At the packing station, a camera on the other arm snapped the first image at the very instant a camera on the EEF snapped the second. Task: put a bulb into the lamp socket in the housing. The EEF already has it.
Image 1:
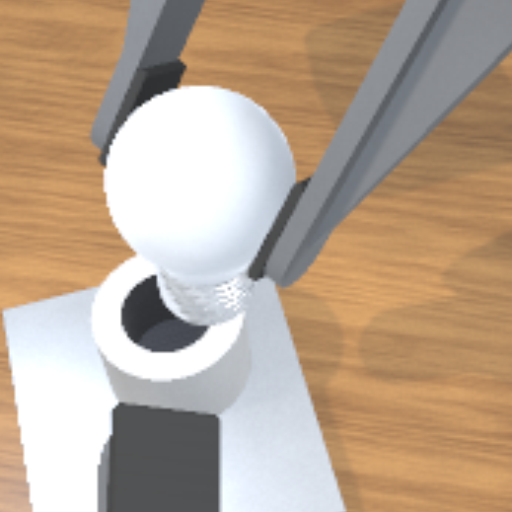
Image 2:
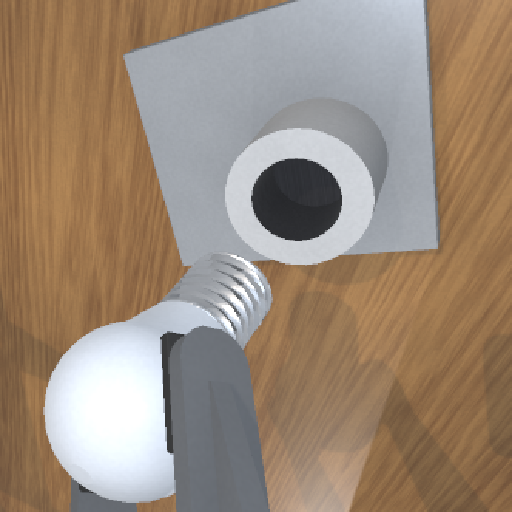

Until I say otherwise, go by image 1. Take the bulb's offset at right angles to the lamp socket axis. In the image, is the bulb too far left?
No
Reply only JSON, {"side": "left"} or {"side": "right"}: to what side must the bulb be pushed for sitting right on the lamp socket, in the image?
{"side": "left"}
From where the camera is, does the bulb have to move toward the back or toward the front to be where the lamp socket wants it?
back
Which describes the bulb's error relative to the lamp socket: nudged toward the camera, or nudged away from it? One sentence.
It's nudged toward the camera.
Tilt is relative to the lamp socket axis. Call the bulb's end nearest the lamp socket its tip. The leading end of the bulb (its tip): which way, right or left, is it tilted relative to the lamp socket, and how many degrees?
Left, 3°
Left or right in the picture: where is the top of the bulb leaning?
Right
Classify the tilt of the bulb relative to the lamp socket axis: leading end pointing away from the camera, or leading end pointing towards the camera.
Away
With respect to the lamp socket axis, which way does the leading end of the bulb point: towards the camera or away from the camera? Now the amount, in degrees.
Away, 9 degrees
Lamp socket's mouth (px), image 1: (167, 311)
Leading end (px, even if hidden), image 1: (207, 282)
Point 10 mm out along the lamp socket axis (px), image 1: (160, 282)
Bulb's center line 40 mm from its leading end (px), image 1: (199, 163)
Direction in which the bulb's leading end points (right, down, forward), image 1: [0.02, 0.48, 0.88]
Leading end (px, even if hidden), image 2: (231, 287)
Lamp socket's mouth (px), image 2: (295, 201)
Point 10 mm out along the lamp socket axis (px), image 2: (282, 223)
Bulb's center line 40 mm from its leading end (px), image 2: (115, 432)
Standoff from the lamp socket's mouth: 19.5 mm
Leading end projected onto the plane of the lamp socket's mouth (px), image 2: (260, 240)
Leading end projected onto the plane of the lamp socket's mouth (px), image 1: (218, 339)
